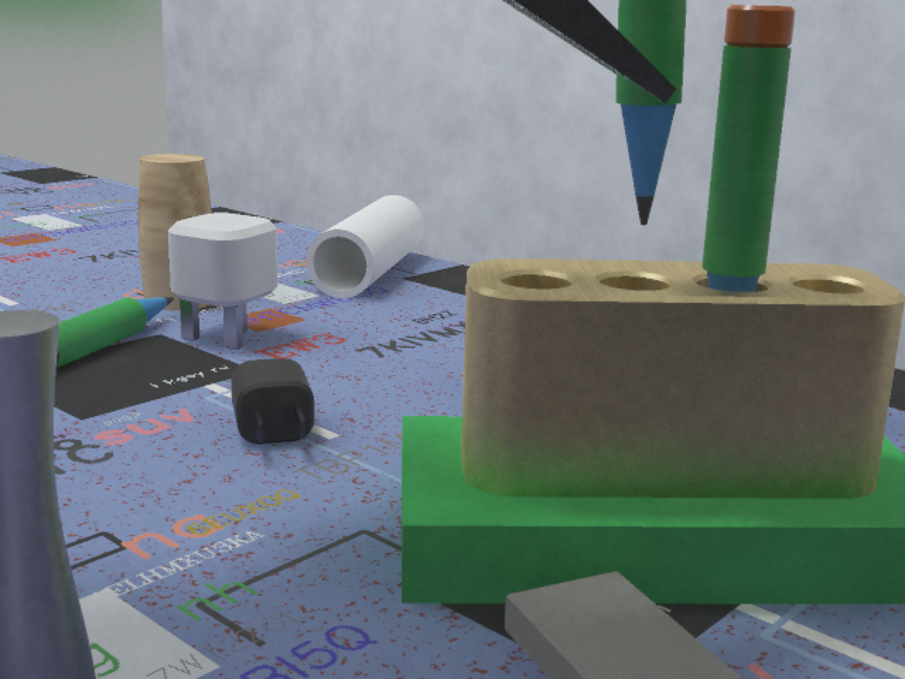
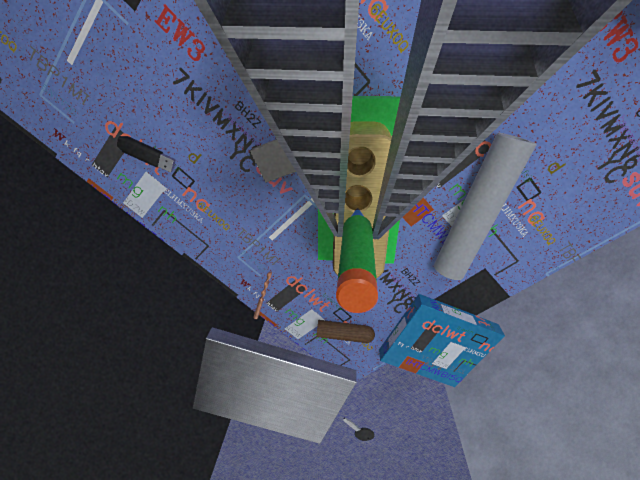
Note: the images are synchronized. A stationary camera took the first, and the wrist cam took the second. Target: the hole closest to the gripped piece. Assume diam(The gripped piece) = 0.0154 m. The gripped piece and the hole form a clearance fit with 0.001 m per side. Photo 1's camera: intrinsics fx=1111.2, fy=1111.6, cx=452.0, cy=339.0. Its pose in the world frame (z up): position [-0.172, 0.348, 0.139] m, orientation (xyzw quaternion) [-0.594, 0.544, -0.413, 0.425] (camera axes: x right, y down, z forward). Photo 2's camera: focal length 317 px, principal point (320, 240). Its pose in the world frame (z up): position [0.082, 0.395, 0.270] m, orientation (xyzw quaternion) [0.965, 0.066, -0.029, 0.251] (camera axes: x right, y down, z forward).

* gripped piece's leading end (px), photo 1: (643, 224)
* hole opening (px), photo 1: (634, 280)
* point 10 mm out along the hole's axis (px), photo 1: (637, 240)
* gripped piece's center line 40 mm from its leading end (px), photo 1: (650, 55)
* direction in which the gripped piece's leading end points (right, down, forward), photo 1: [0.02, 0.95, 0.32]
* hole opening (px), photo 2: (357, 199)
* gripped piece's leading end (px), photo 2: (357, 209)
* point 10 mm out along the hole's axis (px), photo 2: (357, 204)
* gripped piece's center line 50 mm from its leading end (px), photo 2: (357, 245)
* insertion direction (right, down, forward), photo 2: [0.09, -0.48, 0.87]
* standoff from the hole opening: 14.1 mm
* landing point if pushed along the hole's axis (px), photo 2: (357, 200)
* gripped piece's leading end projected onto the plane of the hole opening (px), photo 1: (639, 280)
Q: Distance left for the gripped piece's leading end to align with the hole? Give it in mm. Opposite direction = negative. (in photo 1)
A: 1.1
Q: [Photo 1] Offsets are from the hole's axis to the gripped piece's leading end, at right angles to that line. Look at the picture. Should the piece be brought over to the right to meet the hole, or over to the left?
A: left
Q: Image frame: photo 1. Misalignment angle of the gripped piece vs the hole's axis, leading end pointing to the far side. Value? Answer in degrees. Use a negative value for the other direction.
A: 2
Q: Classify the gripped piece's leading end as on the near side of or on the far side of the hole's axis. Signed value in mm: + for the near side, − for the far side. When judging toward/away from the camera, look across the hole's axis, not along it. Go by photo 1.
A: -0.2
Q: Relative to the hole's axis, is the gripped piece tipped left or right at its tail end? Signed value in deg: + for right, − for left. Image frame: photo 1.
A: -2
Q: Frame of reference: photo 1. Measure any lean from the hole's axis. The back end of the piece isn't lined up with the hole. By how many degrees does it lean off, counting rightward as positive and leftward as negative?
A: -2°
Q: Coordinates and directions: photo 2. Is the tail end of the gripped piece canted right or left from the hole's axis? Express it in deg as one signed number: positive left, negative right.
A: 1
